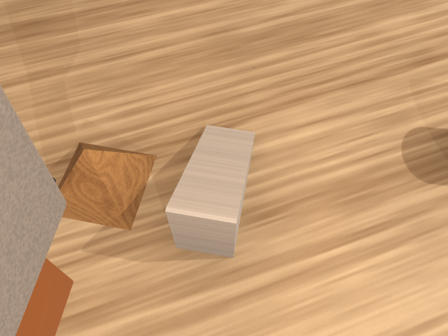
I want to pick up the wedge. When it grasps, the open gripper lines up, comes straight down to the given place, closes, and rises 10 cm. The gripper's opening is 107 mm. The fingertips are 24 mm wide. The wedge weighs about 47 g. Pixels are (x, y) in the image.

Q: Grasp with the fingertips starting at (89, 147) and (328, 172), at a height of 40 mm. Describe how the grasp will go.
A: The fingers miss it, and close on air.
